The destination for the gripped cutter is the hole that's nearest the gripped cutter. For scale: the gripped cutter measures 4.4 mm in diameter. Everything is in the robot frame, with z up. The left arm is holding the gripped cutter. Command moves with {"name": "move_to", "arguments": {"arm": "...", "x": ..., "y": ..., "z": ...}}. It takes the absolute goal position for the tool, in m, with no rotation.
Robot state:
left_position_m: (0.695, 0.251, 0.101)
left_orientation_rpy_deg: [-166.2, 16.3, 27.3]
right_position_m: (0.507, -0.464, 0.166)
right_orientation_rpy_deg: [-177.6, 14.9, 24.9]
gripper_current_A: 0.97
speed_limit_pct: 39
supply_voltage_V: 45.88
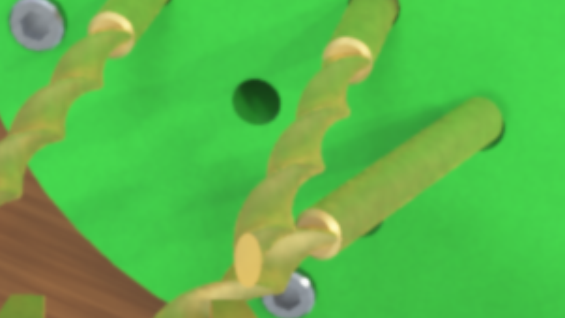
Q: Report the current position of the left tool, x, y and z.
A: (0.695, 0.251, 0.101)
